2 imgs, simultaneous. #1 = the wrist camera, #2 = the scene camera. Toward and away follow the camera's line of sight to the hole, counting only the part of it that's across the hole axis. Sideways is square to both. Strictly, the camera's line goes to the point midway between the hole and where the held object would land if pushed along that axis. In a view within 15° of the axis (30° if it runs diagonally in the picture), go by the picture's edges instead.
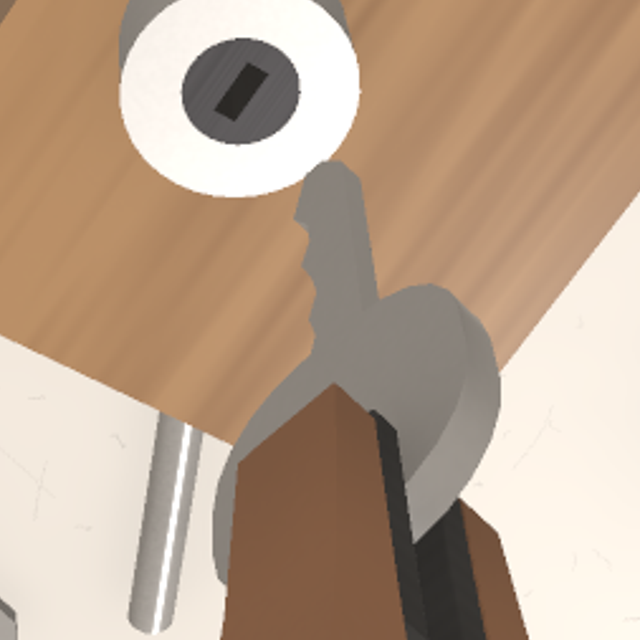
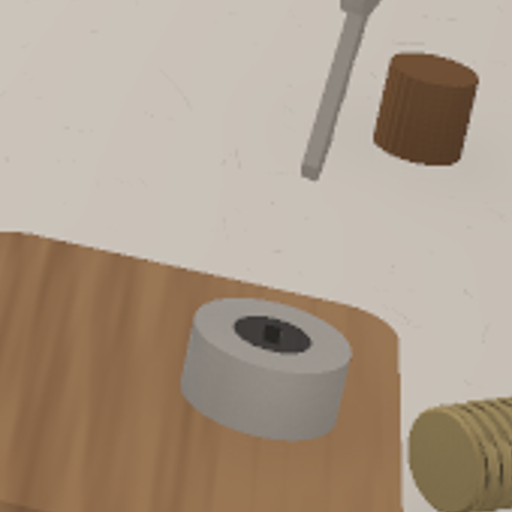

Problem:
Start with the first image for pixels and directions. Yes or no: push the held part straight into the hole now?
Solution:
No. Swing the held part's back end 2.5° right and 3.2° away from the camera, pivoting on its leading end. Twist it 14.0° counterclockwise, as seen from its back end. Move the held part 6 mm left and 7 mm away from the camera. Then guide it straight in.
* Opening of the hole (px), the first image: (241,91)
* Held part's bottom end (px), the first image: (322,176)
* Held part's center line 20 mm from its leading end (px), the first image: (336,296)
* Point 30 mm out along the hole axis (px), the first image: (263,248)
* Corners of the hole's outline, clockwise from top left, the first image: (247,61), (269,73), (234,121), (213,110)
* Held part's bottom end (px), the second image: (309,177)
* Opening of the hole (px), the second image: (272,334)
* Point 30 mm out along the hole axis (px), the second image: (309,162)
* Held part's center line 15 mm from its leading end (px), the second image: (336,88)
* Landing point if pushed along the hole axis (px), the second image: (270,359)
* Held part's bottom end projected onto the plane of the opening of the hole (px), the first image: (290,23)
